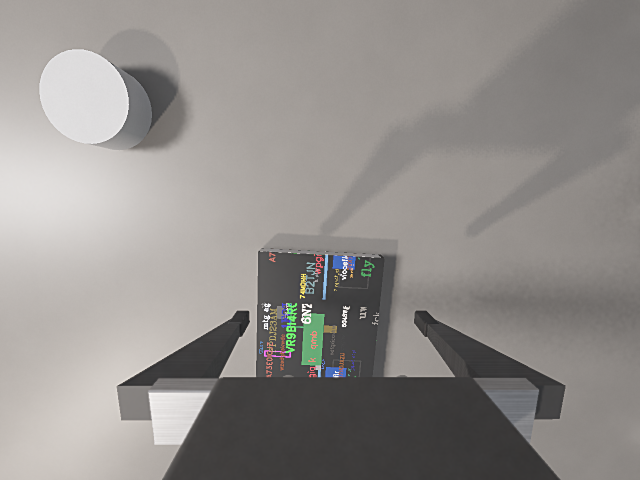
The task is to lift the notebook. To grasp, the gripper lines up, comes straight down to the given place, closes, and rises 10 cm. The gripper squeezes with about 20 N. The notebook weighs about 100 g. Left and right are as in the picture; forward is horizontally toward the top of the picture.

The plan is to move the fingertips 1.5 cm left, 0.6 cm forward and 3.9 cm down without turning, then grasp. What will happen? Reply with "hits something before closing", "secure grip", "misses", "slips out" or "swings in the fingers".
hits something before closing
